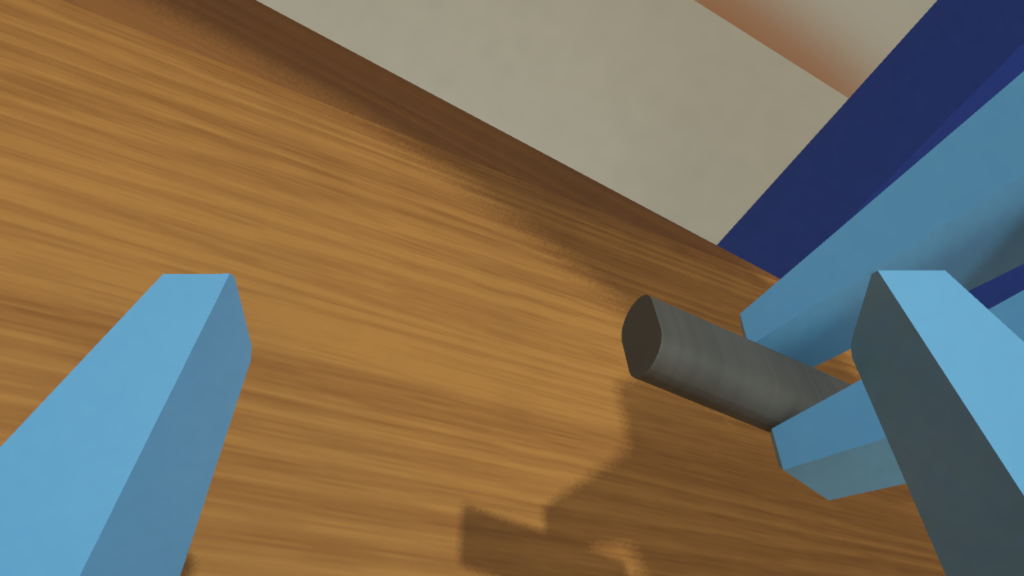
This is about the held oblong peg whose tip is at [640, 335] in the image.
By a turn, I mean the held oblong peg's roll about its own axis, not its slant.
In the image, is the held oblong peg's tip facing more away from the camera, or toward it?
Toward
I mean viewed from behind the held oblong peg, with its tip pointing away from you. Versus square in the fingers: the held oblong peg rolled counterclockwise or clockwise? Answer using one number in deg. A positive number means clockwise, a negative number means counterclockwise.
11
